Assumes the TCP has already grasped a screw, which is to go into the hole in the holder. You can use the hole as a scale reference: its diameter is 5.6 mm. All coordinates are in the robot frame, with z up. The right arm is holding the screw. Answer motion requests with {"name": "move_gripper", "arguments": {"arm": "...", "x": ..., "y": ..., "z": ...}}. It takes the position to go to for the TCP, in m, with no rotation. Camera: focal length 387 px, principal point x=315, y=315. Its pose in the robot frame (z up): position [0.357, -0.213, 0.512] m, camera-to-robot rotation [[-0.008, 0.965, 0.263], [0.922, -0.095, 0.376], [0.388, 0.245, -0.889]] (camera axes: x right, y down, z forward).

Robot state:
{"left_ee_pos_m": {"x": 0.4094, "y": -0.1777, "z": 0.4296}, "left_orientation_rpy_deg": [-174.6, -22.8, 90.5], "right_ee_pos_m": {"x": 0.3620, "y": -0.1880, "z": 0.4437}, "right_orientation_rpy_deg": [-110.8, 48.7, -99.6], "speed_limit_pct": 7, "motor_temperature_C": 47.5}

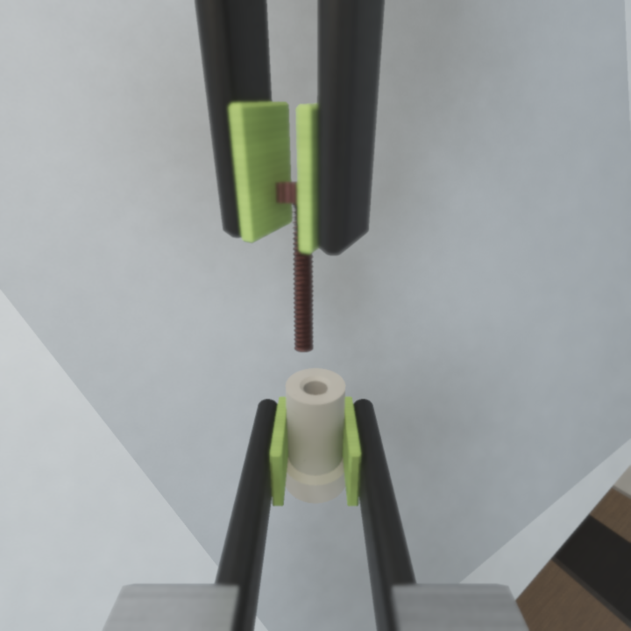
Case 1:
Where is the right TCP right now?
{"x": 0.3620, "y": -0.1880, "z": 0.4437}

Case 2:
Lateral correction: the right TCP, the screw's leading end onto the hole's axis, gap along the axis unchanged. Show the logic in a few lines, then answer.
Now at {"x": 0.3620, "y": -0.1880, "z": 0.4437}
Move by {"x": -0.0008, "y": 0.0038, "z": -0.0029}
x: 0.3620 - 0.0008 = 0.3612
y: -0.1880 + 0.0038 = -0.1842
z: 0.4437 - 0.0029 = 0.4408
So: {"name": "move_gripper", "arguments": {"arm": "right", "x": 0.3612, "y": -0.1842, "z": 0.4408}}
